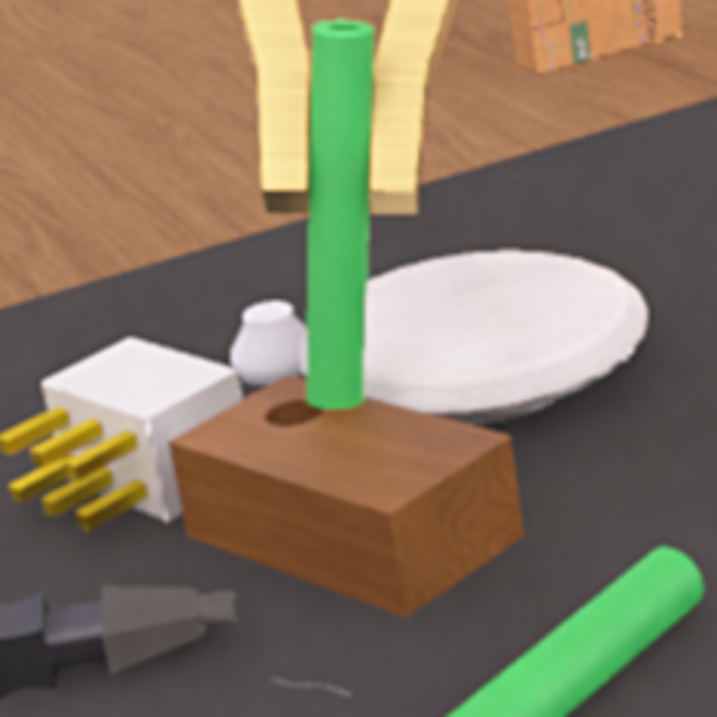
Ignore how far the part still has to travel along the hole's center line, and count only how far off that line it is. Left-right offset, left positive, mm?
-9.0 mm
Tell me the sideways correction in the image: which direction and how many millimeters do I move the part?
Left, 9.0 mm
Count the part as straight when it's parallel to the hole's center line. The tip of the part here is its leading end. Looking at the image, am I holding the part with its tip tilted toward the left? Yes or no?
Yes
